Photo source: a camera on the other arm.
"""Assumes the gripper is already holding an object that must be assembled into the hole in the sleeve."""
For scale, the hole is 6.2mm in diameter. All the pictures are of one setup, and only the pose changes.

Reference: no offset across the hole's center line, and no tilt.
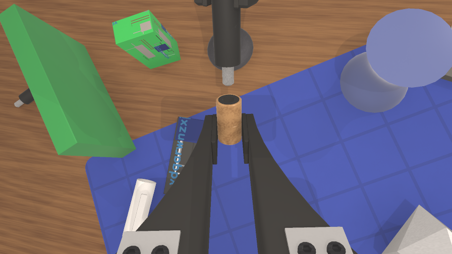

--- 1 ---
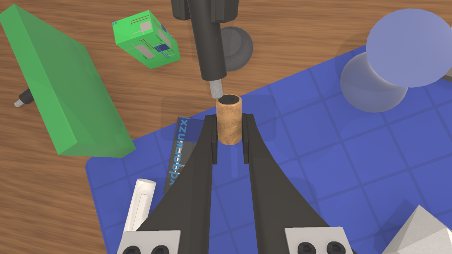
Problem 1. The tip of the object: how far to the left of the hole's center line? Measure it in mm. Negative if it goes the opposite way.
5
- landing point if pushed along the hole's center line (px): (218, 102)

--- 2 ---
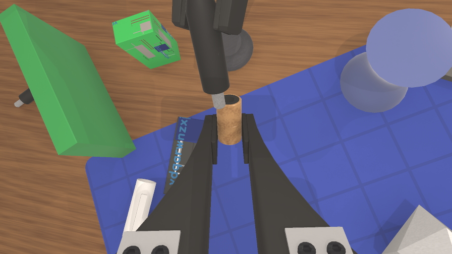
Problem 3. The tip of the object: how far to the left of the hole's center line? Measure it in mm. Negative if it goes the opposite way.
4
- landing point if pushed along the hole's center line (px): (220, 110)

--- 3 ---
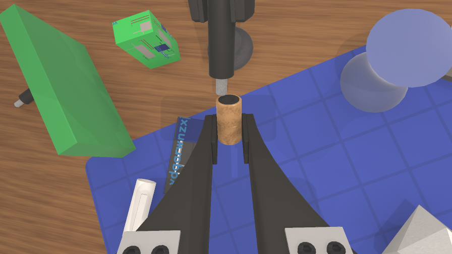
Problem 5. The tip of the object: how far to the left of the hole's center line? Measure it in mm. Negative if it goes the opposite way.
4
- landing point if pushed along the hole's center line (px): (221, 97)

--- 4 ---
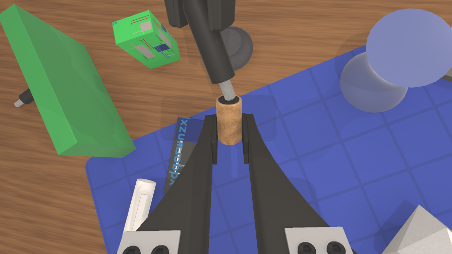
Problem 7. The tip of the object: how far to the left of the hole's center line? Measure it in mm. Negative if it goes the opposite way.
-1
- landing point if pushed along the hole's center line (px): (230, 100)

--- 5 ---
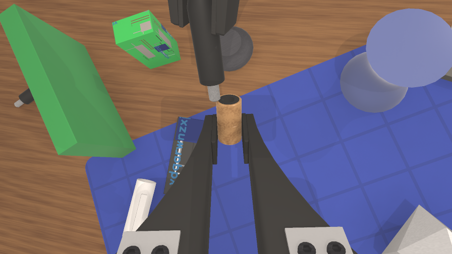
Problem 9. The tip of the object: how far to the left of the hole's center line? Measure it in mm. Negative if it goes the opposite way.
7
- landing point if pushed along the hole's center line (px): (215, 100)

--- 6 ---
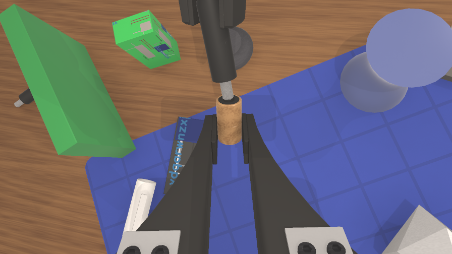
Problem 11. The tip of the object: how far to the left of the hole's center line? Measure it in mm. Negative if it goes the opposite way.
0
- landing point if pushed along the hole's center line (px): (228, 99)
